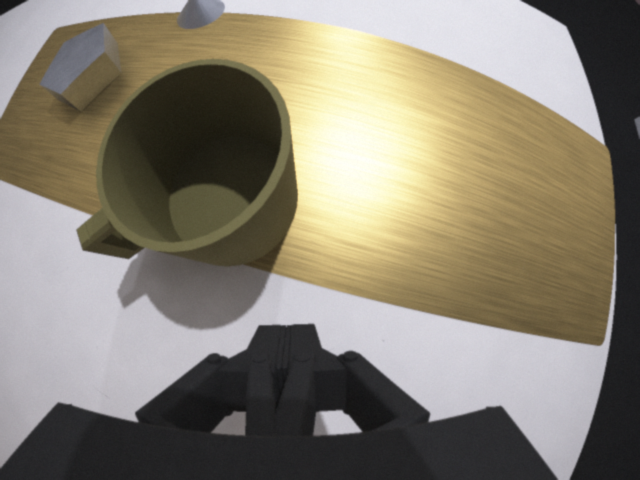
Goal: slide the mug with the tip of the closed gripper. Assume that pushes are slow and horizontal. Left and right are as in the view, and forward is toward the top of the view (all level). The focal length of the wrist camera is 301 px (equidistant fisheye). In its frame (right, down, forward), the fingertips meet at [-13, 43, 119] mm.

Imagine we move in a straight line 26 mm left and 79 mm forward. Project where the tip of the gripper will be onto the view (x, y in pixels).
[234, 162]

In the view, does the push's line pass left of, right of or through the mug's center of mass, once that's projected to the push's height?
Right of it

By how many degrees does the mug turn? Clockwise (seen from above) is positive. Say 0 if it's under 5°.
-16

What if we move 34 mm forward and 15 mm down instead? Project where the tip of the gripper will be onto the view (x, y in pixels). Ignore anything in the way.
[291, 264]

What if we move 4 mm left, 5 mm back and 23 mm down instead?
[282, 344]

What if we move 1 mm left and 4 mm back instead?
[284, 351]

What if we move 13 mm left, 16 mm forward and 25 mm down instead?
[264, 300]

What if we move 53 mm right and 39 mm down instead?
[388, 328]

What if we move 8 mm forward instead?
[287, 325]

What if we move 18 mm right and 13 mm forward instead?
[330, 311]

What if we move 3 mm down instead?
[288, 342]
